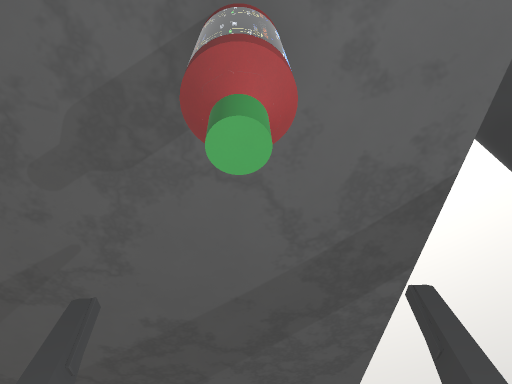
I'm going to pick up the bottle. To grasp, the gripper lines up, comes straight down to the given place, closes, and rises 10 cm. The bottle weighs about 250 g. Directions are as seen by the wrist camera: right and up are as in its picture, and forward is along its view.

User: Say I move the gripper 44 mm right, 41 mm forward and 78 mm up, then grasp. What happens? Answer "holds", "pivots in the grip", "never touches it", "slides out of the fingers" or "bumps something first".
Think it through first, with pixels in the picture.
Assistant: Open fingertips: (234, 105) and (462, 97)
Their height above the table: 125 mm
Way in: a finger hits the bottle at (232, 136).
Answer: bumps something first
